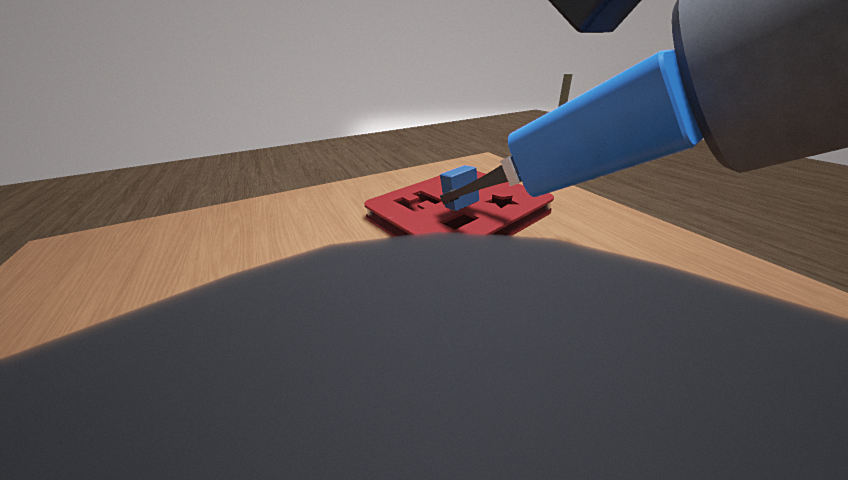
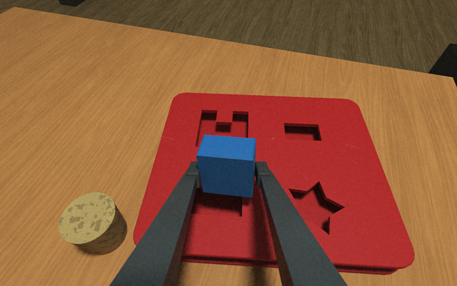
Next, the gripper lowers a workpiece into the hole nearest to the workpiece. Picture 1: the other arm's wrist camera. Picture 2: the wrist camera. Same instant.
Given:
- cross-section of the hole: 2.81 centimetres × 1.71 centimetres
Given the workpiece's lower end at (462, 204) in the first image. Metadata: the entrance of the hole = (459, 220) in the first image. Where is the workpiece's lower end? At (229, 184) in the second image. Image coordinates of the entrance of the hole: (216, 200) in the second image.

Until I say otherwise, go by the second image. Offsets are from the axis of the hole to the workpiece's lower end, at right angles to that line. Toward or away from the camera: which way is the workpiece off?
Away from the camera

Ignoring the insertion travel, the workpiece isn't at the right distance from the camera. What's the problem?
It's too far from the camera.
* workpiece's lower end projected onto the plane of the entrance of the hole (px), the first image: (462, 215)

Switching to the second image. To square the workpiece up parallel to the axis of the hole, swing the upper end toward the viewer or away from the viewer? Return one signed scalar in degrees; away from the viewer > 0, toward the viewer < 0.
-9

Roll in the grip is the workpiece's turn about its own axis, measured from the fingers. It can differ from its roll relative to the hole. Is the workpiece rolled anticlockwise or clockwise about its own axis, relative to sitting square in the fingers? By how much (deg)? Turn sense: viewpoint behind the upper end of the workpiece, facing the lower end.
clockwise, 10 deg
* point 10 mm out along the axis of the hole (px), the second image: (215, 191)
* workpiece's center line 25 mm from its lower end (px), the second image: (227, 150)
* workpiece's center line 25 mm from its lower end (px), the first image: (458, 174)

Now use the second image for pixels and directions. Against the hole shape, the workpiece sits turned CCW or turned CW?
CW

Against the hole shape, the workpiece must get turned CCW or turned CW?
CCW
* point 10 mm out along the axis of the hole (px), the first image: (460, 208)
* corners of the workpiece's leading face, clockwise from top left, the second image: (210, 173), (253, 177), (250, 197), (205, 192)
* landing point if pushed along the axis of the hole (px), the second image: (229, 193)
